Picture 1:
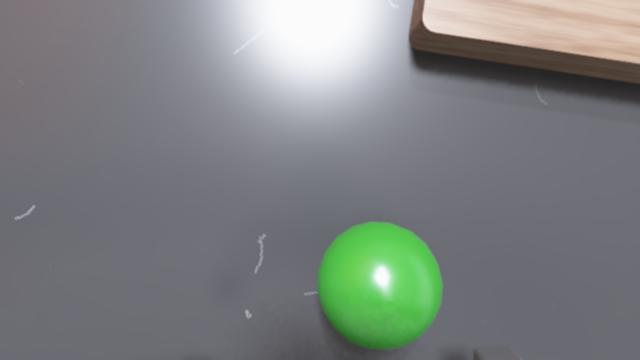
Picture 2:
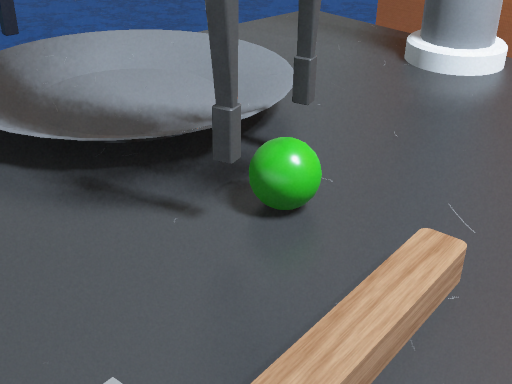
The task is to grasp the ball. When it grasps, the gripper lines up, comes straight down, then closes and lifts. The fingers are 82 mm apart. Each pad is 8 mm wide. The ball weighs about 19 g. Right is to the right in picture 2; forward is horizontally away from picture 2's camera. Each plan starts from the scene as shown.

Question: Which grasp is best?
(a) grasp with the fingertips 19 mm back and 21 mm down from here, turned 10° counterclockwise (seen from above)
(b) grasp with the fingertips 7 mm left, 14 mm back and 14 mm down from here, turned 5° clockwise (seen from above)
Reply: (a)
